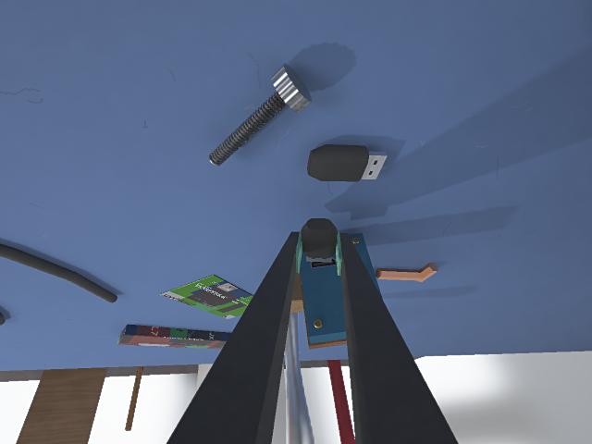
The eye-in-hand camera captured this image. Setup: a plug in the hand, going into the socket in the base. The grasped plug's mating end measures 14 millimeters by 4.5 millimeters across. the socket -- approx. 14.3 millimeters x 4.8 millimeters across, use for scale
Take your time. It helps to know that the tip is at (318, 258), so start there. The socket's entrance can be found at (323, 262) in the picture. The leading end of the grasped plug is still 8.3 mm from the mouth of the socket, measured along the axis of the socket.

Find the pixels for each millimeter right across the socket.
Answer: 1.7
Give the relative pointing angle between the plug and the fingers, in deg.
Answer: 61
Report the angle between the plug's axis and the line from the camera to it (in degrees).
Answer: 29
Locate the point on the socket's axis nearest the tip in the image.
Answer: (323, 255)
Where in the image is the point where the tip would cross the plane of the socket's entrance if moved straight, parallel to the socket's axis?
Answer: (319, 265)
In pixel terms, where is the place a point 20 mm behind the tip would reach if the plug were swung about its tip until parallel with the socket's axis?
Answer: (318, 239)
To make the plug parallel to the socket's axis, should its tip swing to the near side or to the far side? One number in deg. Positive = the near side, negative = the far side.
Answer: 0
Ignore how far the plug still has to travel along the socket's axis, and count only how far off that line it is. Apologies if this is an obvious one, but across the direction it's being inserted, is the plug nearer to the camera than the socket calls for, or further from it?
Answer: nearer
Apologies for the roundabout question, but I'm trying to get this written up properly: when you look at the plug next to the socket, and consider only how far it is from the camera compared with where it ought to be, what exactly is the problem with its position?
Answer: It's too close to the camera
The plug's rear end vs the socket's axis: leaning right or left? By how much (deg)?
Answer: 1 degree right
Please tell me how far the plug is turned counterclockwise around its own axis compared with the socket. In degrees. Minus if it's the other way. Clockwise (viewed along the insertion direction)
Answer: -11
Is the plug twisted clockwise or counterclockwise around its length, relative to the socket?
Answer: clockwise
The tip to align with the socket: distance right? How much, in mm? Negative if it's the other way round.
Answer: +2.5
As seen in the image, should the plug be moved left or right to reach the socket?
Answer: Right
